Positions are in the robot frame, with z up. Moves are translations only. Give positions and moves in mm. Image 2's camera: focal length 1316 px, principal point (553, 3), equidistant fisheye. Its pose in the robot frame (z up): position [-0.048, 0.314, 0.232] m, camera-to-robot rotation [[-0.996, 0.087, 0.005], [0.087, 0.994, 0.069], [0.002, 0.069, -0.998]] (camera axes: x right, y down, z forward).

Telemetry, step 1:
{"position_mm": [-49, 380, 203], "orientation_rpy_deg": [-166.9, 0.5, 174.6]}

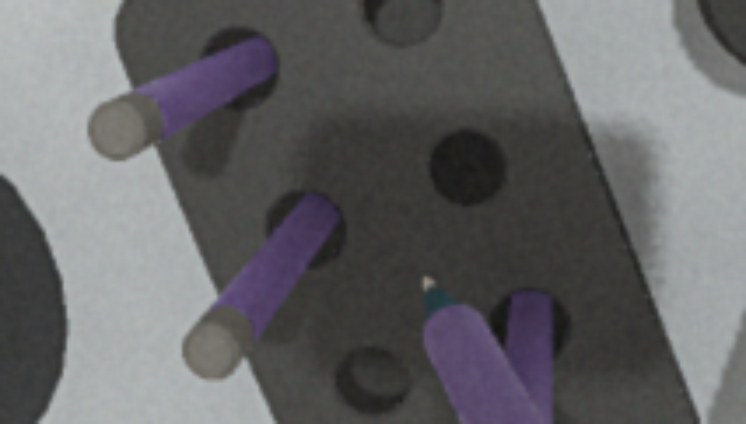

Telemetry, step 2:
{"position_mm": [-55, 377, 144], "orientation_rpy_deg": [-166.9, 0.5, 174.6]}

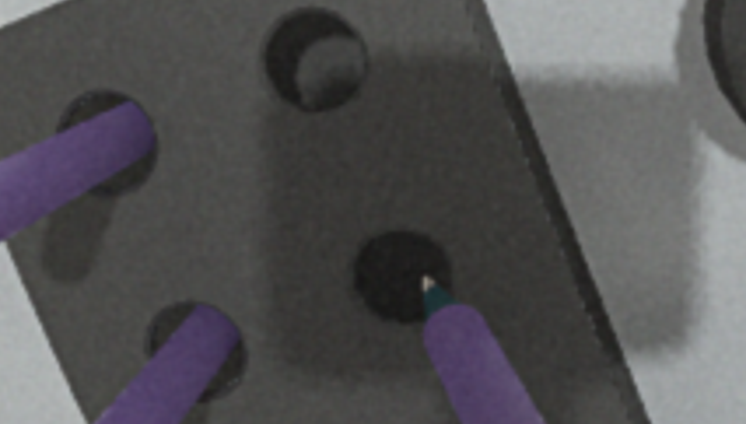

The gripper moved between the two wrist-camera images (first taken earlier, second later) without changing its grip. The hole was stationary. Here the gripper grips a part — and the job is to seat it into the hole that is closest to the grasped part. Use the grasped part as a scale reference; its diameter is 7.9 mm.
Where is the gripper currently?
[-55, 377, 144]
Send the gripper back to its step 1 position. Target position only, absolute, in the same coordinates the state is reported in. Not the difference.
[-49, 380, 203]
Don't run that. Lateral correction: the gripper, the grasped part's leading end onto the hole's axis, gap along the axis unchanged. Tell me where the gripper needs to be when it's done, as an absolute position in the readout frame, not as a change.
[-52, 377, 144]
